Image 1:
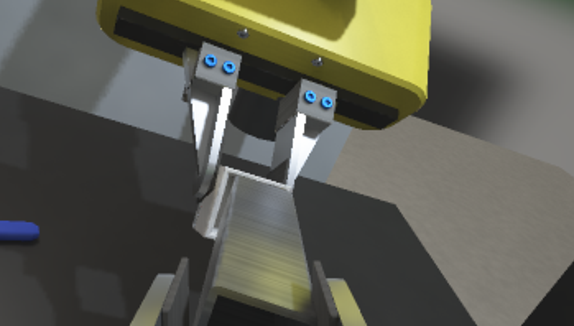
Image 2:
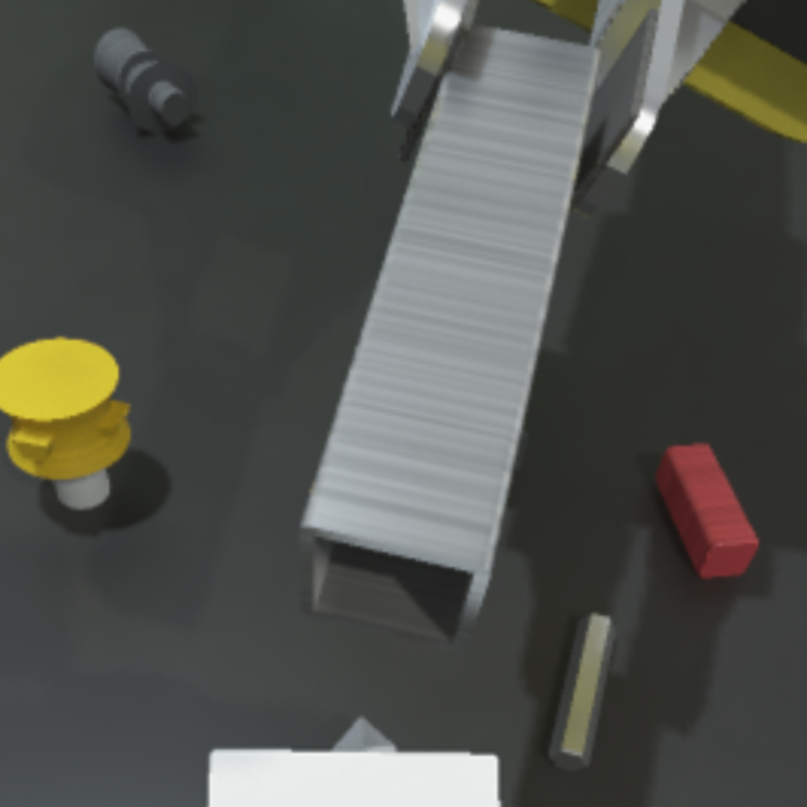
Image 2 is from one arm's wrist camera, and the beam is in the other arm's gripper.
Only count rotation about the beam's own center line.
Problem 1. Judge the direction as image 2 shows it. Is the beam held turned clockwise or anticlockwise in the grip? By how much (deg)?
18° anticlockwise
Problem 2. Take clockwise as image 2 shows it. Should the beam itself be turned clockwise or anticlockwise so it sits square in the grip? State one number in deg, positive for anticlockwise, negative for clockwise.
-18
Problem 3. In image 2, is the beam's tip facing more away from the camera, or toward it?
Toward
